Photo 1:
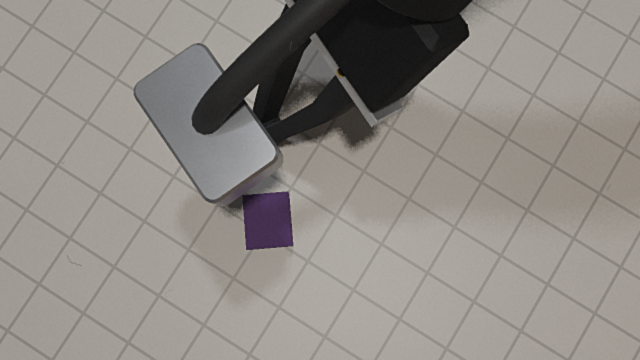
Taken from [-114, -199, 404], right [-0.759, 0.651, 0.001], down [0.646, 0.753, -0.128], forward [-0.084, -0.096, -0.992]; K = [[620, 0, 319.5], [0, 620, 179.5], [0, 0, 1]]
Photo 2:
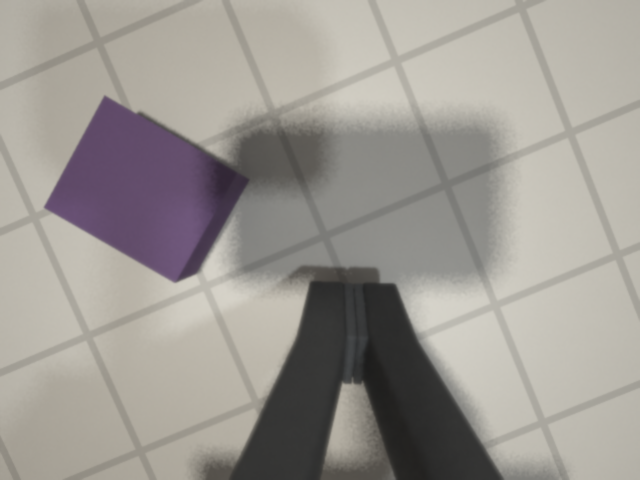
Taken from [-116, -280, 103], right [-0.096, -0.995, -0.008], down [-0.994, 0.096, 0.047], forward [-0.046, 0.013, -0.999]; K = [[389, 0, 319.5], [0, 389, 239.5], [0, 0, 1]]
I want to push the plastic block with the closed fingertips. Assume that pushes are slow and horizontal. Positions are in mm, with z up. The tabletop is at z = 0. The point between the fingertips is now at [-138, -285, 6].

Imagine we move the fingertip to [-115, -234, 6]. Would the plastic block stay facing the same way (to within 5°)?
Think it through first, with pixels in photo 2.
The push goes from [351, 305] to [142, 233].
In photo 2, it goes mostly left.
The center of mass is at [154, 192].
The push's line passes below the center of mass.
Pushing left, below the center of mass, turns it clockwise.
Answer: No

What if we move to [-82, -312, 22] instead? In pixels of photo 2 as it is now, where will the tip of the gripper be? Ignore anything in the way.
[468, 36]
